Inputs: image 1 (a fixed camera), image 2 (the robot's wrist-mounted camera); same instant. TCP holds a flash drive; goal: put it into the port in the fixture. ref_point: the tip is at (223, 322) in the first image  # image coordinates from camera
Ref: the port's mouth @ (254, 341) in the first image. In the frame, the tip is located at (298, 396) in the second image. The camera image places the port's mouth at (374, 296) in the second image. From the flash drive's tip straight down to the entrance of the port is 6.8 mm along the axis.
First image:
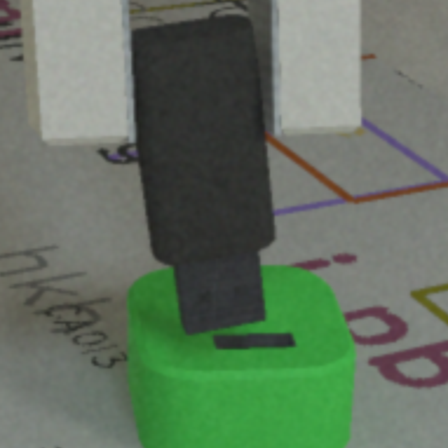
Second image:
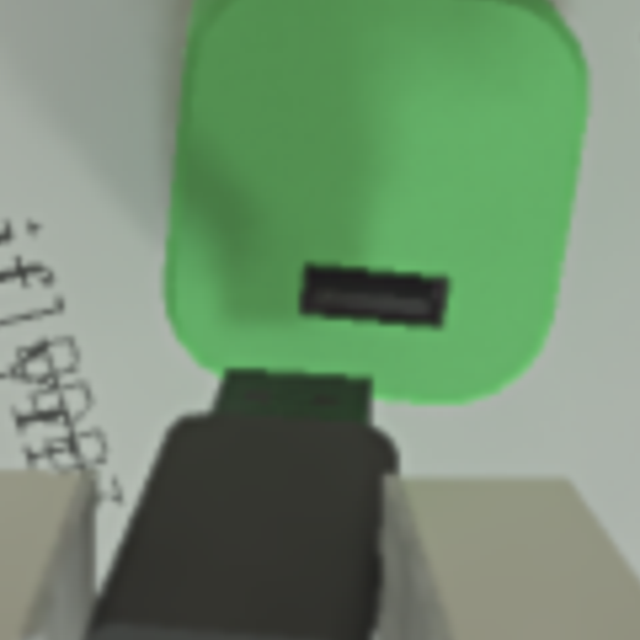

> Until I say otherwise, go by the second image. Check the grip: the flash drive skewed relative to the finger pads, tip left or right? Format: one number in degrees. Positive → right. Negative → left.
7
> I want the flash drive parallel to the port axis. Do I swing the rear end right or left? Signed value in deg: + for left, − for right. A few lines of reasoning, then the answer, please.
Tip at (298, 396)
30 mm back along its center line: (249, 575)
If it were straight, that would be at (309, 584)
The difference has a component of 59.2 px left
At about 15.16 px/mm, that's 59.2 / 15.16 = 3.9 mm
Its rear end leans asin(3.9 / 30) = 7° that way, so its tip points right
Answer: -7
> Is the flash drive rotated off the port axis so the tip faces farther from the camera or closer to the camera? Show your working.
If it were straight, the flash drive would be seen about 25° from end-on
It's seen about 24° from end-on
Its rear end leans 25 - 24 = 1° closer to the camera, so its tip points farther from the camera
Answer: farther
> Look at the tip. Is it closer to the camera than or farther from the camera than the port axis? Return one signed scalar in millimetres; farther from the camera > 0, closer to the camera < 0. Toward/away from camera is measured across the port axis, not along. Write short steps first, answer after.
The second image: tip at (298, 396), port at (374, 296)
The first image: tip at (223, 322), port at (254, 341)
Let g be the gap along the axis, d the offset away from the second image's camera, and s the offset to the right in the second image
s ≈ -7.0 mm
In the second image it looks 6.9 mm out along the axis: 0.37 g + 0.93 d + 0.06 s = 6.9
In the first image it looks 2.5 mm out along the axis: 0.88 g - 0.44 d + 0.18 s = 2.5
Solving: g = 6.8 mm, d = 5.1 mm
Answer: 5.1
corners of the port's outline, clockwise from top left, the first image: (211, 334), (292, 332), (297, 347), (215, 349)
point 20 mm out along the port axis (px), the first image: (259, 219)
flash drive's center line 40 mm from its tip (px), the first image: (190, 57)
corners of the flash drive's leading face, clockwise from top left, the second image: (224, 365), (374, 375), (372, 426), (224, 416)
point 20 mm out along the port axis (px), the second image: (391, 397)
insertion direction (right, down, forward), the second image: [0.02, -0.34, 0.94]
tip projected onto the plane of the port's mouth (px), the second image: (296, 362)
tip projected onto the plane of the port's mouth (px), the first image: (222, 363)
